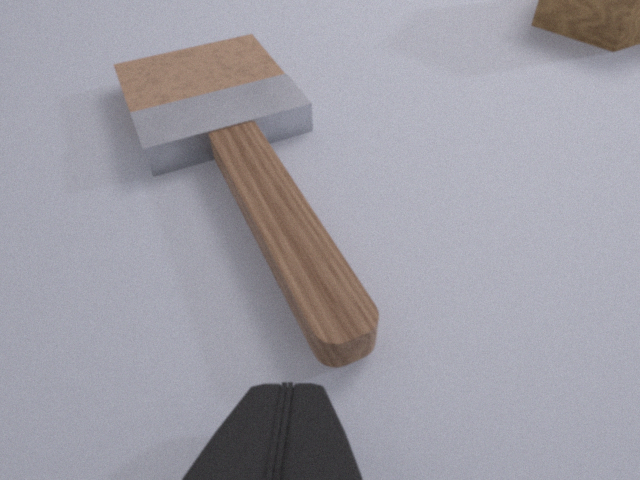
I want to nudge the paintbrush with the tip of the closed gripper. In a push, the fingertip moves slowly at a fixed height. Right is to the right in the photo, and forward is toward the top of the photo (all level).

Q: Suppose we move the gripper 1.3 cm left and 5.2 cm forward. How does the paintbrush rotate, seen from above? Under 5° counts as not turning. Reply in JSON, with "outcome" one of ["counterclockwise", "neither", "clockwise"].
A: {"outcome": "neither"}

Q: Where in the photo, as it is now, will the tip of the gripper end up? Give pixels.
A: (251, 230)

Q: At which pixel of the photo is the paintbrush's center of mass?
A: (228, 130)

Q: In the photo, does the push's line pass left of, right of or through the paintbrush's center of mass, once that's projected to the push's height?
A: Through it

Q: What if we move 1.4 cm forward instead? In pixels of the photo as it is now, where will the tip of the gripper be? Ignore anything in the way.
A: (290, 337)

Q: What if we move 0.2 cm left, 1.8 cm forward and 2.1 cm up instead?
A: (276, 272)
